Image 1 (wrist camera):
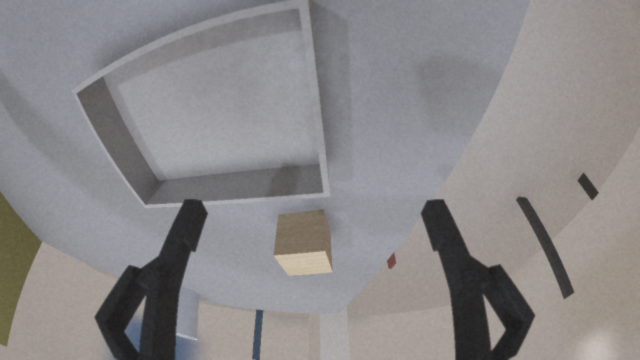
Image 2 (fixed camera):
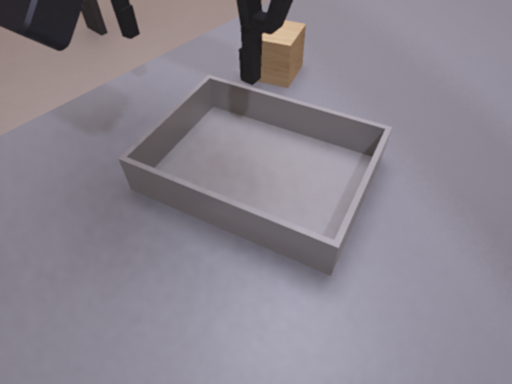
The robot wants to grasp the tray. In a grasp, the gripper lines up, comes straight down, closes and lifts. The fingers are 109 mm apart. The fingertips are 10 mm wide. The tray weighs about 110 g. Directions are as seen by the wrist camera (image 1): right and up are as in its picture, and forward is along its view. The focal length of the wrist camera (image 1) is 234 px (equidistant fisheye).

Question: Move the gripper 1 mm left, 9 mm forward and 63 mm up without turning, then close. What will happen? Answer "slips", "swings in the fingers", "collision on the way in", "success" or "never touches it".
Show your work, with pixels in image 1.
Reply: Open fingertips: (215, 90) and (410, 90)
Their height above the table: 21 mm
Way in: clear.
The fingers overlap it by 13 mm from their tips.
Width at the pads: 4 mm
Once gripped, the pads press on it head-on.
Weight: about 110 g
Center of mass: (198, 118), 81 mm horizontally from the middle of where it's gripped
The pads can hold that.
Answer: success
